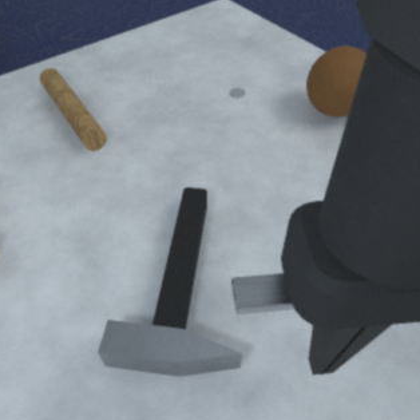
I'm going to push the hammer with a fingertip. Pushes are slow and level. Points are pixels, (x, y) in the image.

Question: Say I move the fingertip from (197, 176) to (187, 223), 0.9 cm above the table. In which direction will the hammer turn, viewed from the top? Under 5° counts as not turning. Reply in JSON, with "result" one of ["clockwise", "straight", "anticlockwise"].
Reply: {"result": "straight"}
